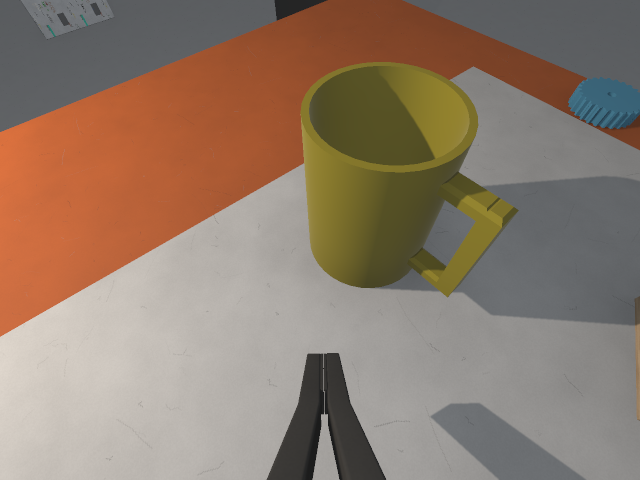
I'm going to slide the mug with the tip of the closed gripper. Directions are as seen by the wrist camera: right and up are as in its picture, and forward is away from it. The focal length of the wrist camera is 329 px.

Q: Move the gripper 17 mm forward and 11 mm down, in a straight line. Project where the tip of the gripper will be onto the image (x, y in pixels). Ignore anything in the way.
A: (323, 374)

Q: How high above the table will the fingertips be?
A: 25 mm

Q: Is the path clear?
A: Yes
